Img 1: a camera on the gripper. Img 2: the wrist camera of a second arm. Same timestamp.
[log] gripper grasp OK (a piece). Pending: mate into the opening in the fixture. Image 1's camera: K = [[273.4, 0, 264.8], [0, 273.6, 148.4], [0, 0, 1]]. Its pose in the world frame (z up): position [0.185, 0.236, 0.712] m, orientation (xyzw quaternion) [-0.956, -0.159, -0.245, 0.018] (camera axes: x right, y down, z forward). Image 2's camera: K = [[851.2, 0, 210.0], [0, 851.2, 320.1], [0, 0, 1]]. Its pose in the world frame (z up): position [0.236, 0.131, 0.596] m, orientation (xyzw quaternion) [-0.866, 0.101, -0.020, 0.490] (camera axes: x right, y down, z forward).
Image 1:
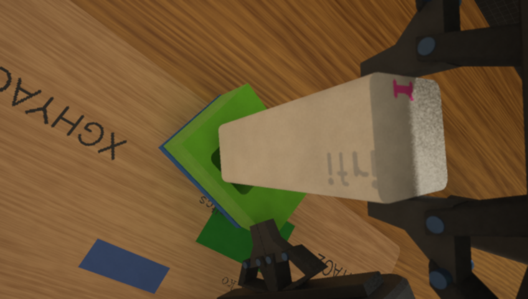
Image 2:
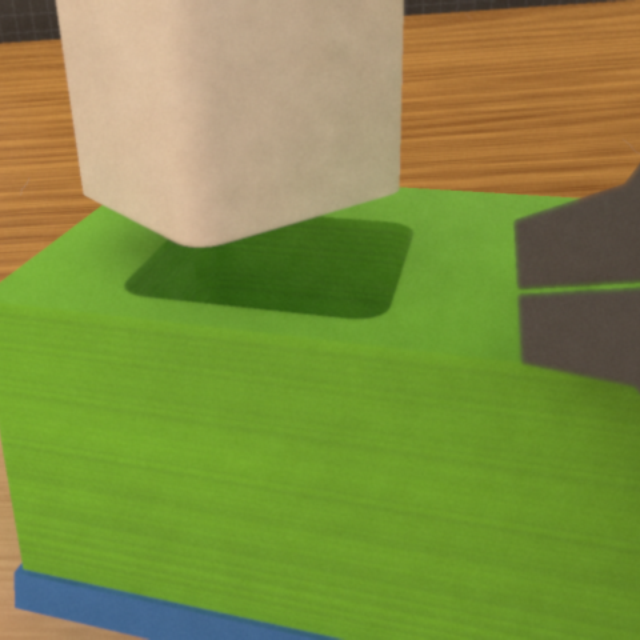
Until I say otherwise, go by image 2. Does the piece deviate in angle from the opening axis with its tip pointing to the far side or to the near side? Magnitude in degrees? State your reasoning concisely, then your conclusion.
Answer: Tip at [235, 189]
20 mm back along its center line: [227, 55]
If it were straight, that would be at [232, 55]
The difference has a component of 0.3 px to the far side
At about 1.16 px/mm, that's 0.3 / 1.16 = 0.3 mm
Its rear end leans asin(0.3 / 20) = 1° that way, so its tip points to the near side
Answer: near side, 1°

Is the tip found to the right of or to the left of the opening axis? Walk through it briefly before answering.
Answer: Tip at [235, 189], opening at [277, 255]
Gap along the axis ≈ 10.3 mm
Pushed straight in, it lands at [236, 252]
Its miss has a component of 40.2 px left
Scale that way ≈ 6.34 px/mm
Offset = 40.2 / 6.34 = 6.3 mm
Answer: left

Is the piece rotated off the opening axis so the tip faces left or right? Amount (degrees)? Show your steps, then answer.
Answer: Tip at [235, 189]
20 mm back along its center line: [227, 55]
If it were straight, that would be at [232, 55]
The difference has a component of 5.4 px left
At about 6.96 px/mm, that's 5.4 / 6.96 = 0.8 mm
Its rear end leans asin(0.8 / 20) = 2° that way, so its tip points right
Answer: right, 2°

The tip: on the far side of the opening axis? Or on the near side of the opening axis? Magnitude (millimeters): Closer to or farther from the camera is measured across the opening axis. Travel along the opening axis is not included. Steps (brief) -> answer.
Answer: Image 2: tip at [235, 189], opening at [277, 255]
Image 1: tip at [246, 151], opening at [244, 158]
Let g be the gap along the axis, d the offset away from image 2's camera, and s the offset to the right in image 2
s ≈ -6.3 mm
In image 2 it looks 10.2 mm out along the axis: 0.93 g + 0.37 d + 0.01 s = 10.2
In image 1 it looks -4.8 mm across the axis (down is positive): -0.87 d + 0.49 s = -4.8
Solving: g = 10.3 mm, d = 2.0 mm
Answer: far side, 2.0 mm

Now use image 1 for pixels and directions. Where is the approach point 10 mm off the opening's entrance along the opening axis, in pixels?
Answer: [251, 159]

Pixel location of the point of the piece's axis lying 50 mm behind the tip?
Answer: [290, 147]

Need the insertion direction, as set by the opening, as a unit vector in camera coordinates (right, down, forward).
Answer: [-0.53, 0.02, 0.85]

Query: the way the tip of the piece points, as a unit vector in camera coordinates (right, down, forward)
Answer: [-0.51, 0.05, 0.86]

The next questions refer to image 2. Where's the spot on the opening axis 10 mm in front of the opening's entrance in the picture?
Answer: [277, 194]

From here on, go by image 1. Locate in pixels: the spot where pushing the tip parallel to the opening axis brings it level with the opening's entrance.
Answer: [239, 151]

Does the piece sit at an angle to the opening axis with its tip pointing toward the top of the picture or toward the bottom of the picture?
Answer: down
